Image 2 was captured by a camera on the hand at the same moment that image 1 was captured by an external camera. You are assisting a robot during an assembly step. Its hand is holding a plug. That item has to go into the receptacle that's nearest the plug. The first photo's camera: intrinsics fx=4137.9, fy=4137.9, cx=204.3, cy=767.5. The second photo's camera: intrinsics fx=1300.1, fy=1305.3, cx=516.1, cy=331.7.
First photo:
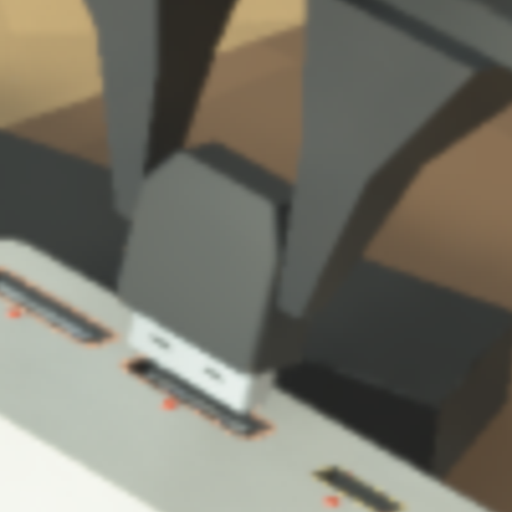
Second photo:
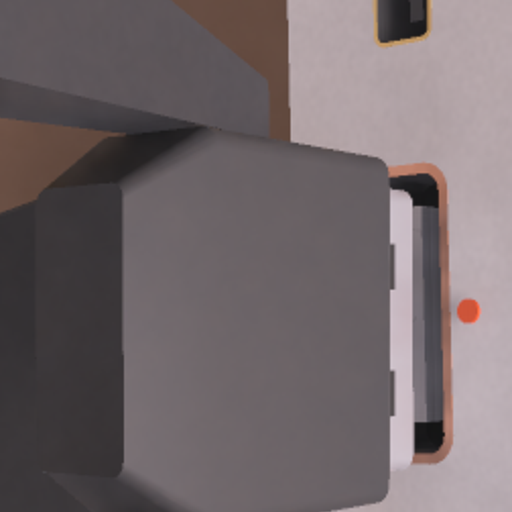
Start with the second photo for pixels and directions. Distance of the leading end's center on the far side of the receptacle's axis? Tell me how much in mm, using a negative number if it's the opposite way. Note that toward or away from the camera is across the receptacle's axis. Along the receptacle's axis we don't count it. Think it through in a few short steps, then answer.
The second photo: leading end at (385, 330), receptacle at (409, 314)
The first photo: leading end at (196, 373), receptacle at (197, 396)
Let g be the gap along the axis, d the offset away from the second photo's camera, and s the offset downward in the second photo
s ≈ 1.3 mm
In the second photo it looks 1.9 mm out along the axis: 0.6 g + 0.8 d - 0.01 s = 1.9
In the first photo it looks 3.0 mm out along the axis: 0.9 g + 0.35 d + 0.26 s = 3.0
Solving: g = 2.9 mm, d = 0.2 mm
Answer: 0.2
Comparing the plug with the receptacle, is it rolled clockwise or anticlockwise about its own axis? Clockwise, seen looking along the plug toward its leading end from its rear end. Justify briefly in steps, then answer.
Across its leading end, its midline runs from (385, 191) to (385, 468)
Matched to the receptacle, that would run from (382, 192) to (388, 468)
So it's rolled about 2° clockwise
Answer: Clockwise
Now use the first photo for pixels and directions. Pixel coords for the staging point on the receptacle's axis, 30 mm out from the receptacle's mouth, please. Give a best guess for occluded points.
(245, 200)
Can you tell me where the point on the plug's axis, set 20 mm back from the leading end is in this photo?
(228, 243)
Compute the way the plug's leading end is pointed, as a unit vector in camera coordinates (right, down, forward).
[-0.22, 0.83, 0.51]
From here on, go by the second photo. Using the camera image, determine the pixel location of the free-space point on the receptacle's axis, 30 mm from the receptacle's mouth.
(125, 309)
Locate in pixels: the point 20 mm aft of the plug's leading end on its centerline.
(204, 330)
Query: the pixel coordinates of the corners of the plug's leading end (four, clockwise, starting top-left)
(356, 194), (414, 189), (414, 470), (357, 466)
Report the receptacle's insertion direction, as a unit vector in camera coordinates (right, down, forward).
[0.53, 0.00, 0.85]
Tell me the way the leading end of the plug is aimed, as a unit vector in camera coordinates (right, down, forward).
[0.53, 0.00, 0.85]
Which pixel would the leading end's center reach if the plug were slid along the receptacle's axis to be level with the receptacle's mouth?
(406, 330)
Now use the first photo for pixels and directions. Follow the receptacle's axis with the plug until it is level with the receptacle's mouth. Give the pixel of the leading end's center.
(192, 391)
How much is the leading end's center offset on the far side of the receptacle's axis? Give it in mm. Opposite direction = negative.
1.1
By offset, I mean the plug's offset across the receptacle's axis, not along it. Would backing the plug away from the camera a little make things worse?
Yes
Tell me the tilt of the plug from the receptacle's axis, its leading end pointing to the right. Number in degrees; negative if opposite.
0
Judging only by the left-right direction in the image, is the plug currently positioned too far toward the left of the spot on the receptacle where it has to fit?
Yes
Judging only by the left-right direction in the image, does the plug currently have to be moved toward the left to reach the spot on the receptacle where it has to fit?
No
